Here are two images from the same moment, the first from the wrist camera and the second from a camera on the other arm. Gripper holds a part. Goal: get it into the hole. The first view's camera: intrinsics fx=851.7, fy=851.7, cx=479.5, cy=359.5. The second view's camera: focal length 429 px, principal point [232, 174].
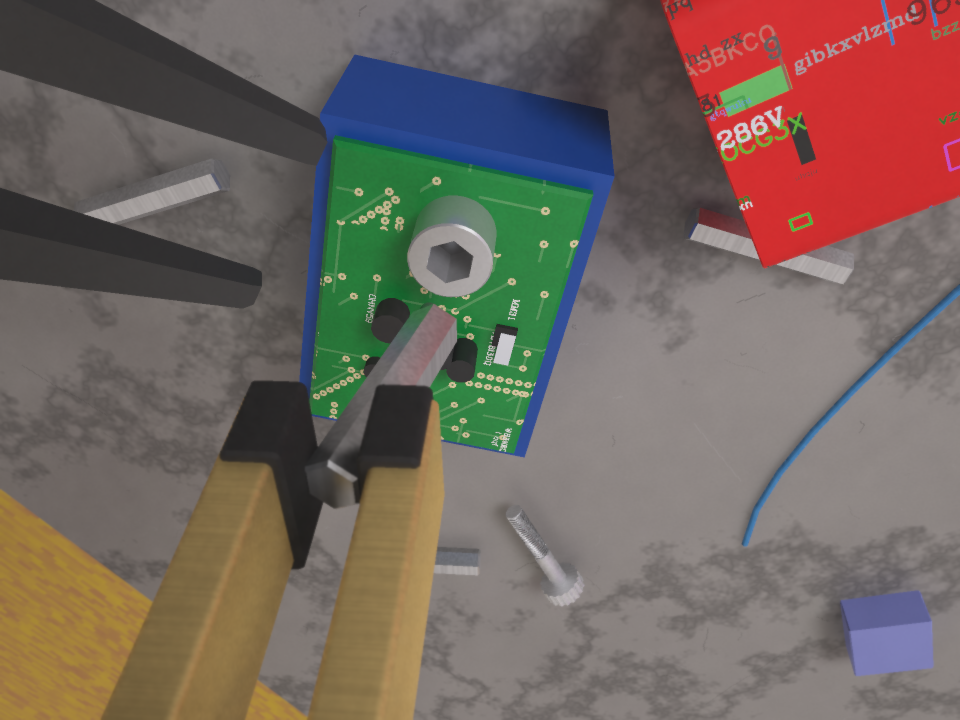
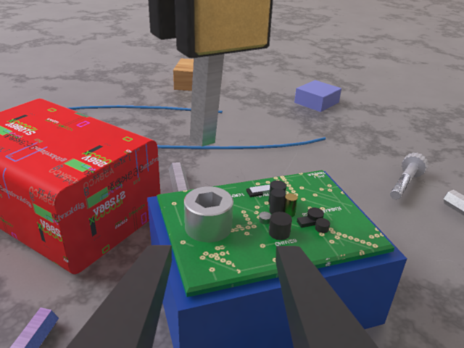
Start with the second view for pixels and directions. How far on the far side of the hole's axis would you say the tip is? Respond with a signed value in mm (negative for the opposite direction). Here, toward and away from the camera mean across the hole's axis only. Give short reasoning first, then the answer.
The second view: tip at [202, 138], hole at [208, 199]
The first view: tip at [436, 324], hole at [449, 262]
Let g be the gap along the axis, d the offset away from the second view's camera, and s the offset to the right in the second view
s ≈ -2.1 mm
In the second view it looks 19.4 mm out along the axis: 0.81 g + 0.59 d + 0.01 s = 19.4
In the first view it looks -0.2 mm across the axis (right is positive): 0.97 d - 0.26 s = -0.2
Solving: g = 24.5 mm, d = -0.8 mm
Answer: -0.8
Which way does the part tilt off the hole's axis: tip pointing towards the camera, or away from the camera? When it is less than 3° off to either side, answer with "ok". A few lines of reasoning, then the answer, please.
If it were straight, the part would be seen about 62° from end-on
It's seen about 50° from end-on
Its tail end leans 62 - 50 = 12° towards the camera, so its tip points away from the camera
Answer: Away
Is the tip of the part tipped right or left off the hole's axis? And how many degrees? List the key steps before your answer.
Tip at [202, 138]
20 mm back along its center line: [206, 84]
If it were straight, that would be at [202, 77]
The difference has a component of 4.2 px right
At about 3.47 px/mm, that's 4.2 / 3.47 = 1.2 mm
Its tail end leans asin(1.2 / 20) = 3° that way, so its tip points left
Answer: Left, 3°
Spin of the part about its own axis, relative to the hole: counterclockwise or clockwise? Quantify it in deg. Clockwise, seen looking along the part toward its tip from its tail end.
Counterclockwise, 12°
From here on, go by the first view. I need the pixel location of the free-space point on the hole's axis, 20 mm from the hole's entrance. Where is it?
[438, 320]
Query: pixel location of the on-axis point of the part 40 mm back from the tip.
[339, 475]
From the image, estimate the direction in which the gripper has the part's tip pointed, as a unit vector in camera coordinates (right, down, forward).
[0.30, -0.55, 0.78]
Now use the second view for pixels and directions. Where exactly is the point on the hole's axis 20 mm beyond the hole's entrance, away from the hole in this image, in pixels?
[209, 149]
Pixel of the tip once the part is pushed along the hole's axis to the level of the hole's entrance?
[202, 201]
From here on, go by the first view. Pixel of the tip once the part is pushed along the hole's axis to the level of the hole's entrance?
[450, 252]
